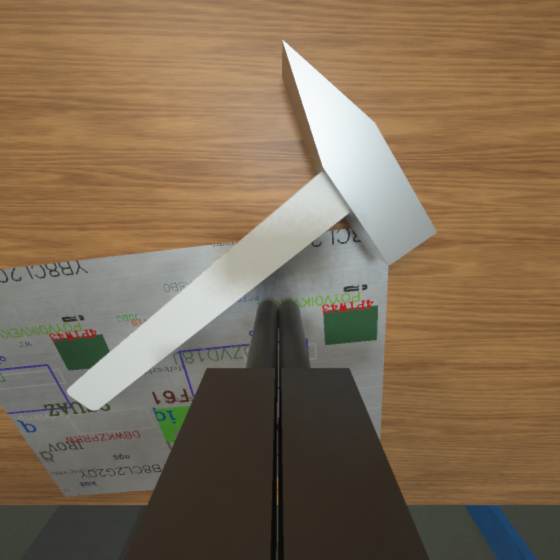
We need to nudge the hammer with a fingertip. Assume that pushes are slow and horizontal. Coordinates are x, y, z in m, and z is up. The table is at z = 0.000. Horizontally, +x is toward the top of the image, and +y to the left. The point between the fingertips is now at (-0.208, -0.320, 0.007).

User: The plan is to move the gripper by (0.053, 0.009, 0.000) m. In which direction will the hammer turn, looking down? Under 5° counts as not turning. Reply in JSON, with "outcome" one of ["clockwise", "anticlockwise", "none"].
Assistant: {"outcome": "clockwise"}

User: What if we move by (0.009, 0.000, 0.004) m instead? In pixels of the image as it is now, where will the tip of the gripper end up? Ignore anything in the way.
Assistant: (278, 301)

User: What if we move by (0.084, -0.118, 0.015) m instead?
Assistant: (538, 160)

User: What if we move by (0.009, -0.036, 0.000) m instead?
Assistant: (336, 299)

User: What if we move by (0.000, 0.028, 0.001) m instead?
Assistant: (234, 312)
